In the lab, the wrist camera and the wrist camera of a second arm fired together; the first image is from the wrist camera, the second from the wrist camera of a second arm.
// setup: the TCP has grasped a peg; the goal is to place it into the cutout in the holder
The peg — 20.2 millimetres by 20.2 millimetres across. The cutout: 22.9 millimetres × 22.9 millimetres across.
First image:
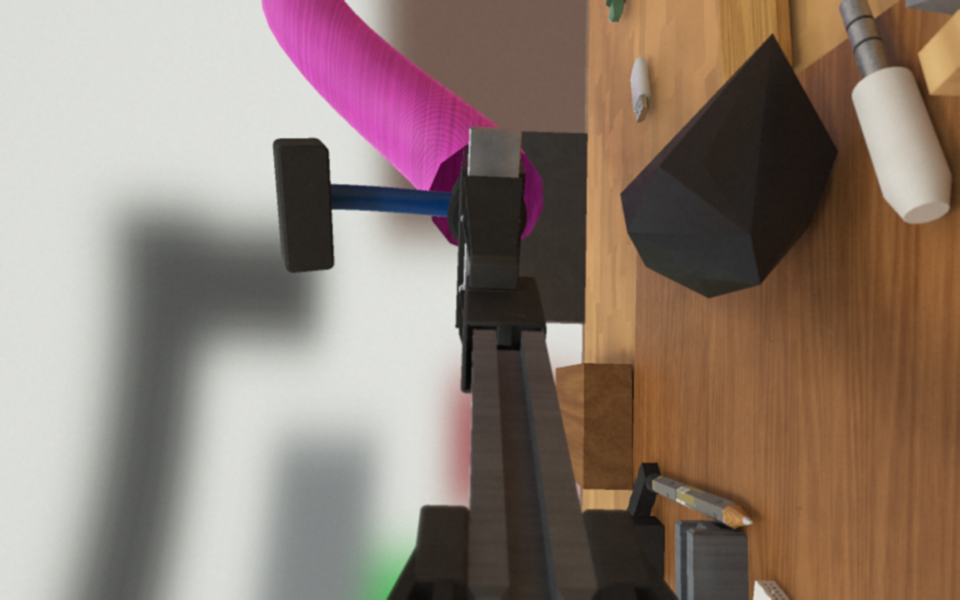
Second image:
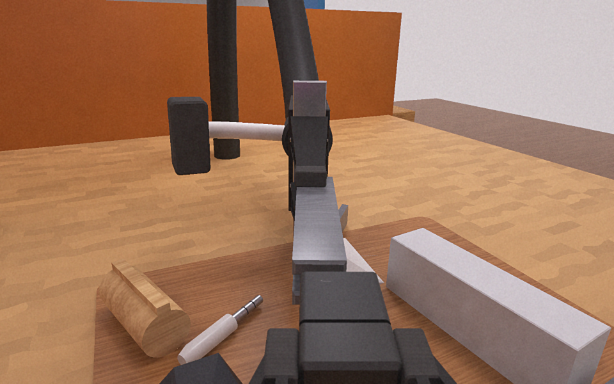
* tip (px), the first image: (506, 359)
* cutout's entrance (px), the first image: (502, 360)
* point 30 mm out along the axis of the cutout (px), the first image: (506, 413)
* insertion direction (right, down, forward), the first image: [0.00, -0.39, 0.92]
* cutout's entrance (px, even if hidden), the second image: (337, 302)
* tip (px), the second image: (319, 284)
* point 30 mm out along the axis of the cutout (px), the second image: (332, 257)
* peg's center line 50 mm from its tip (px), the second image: (316, 224)
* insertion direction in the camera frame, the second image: [0.00, 0.37, -0.93]
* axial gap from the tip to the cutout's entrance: 11.2 mm
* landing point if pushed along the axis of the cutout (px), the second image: (319, 303)
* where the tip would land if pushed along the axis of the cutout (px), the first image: (505, 342)

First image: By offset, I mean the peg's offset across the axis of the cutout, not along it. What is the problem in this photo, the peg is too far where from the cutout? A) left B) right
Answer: B

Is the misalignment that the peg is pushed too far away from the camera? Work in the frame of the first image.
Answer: No

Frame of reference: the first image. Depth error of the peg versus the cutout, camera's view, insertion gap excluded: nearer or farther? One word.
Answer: nearer

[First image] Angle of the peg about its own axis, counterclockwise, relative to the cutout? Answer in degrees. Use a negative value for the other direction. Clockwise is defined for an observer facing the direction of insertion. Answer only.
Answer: 1

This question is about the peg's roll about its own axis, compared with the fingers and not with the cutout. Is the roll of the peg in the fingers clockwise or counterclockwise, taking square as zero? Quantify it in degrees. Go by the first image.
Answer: 0°
